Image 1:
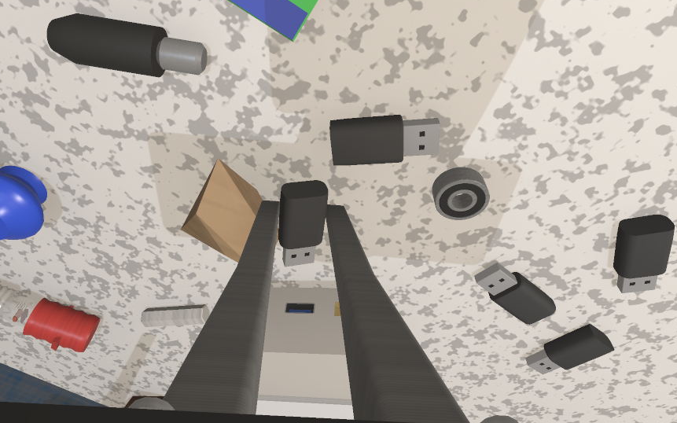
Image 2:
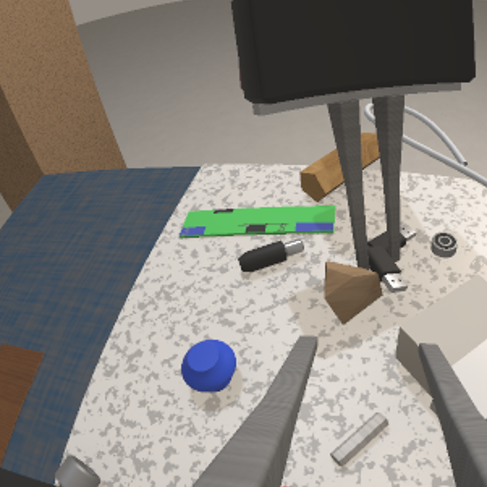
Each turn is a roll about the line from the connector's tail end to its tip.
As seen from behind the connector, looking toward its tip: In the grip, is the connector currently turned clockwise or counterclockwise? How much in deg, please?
Counterclockwise, 15°

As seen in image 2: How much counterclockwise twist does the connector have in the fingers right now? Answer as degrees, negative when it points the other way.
-15

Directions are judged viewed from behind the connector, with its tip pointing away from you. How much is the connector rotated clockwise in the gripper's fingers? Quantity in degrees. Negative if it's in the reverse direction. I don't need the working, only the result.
-15

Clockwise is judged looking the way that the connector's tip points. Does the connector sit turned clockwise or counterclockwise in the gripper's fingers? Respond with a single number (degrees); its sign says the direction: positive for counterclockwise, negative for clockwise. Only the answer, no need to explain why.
+15
